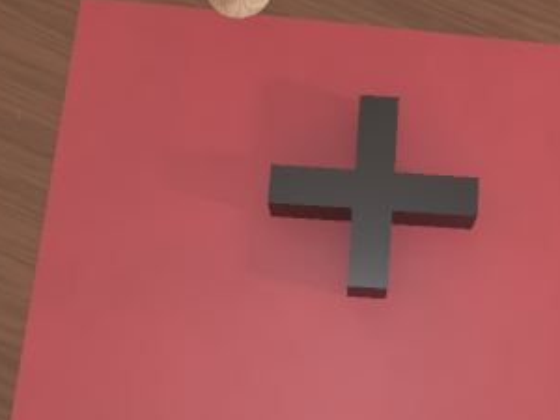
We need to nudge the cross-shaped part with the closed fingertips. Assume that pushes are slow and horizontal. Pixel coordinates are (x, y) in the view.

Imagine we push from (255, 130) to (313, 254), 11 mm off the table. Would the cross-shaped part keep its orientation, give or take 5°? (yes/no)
no
